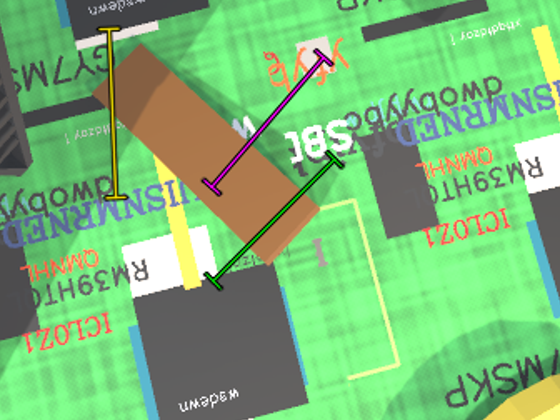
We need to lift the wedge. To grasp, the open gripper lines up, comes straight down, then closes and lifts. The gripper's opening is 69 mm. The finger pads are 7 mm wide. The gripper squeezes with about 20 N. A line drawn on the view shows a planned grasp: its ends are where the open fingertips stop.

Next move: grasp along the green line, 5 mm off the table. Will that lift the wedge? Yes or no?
Yes
